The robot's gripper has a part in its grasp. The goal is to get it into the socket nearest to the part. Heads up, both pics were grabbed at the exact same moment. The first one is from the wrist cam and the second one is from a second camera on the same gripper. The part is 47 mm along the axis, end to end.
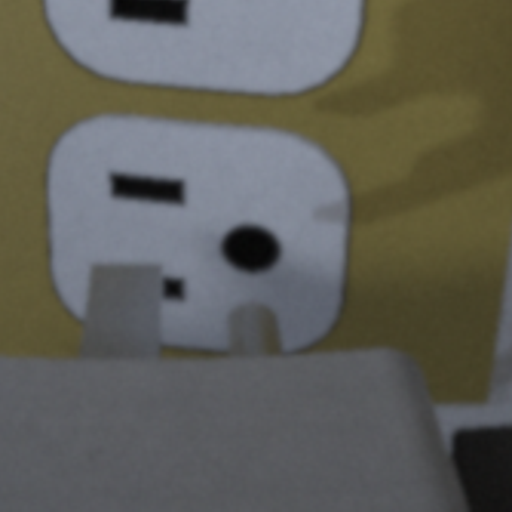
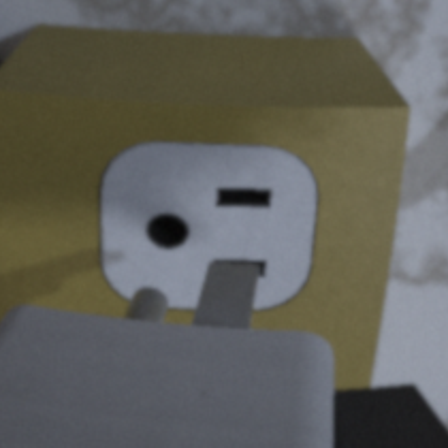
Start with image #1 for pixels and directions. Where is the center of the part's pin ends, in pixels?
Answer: (187, 321)

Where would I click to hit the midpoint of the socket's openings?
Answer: (195, 244)

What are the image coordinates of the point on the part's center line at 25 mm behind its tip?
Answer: (192, 507)

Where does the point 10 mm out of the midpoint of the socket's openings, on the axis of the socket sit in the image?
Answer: (181, 295)

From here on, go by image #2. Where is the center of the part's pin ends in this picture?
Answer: (195, 302)

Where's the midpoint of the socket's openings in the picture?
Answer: (207, 233)

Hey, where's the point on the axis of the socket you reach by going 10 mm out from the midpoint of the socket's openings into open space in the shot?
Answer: (207, 267)

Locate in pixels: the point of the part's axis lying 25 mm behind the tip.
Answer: (157, 428)

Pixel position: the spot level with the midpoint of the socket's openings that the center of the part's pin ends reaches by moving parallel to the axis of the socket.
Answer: (196, 241)

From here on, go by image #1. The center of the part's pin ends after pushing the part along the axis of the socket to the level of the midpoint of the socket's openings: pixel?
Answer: (210, 232)

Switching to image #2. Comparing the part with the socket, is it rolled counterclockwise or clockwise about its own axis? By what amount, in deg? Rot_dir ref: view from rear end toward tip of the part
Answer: Counterclockwise, 3.1°

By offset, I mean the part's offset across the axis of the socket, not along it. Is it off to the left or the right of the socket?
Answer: left

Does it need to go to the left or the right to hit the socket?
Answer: right

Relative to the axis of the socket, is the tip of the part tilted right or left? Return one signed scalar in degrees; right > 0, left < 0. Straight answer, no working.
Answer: 8.7

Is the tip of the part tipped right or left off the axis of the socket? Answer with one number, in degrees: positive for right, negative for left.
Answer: 8.7

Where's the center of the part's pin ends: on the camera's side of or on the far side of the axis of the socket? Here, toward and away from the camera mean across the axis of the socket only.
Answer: Far side

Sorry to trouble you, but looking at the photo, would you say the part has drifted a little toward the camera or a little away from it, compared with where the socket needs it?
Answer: away
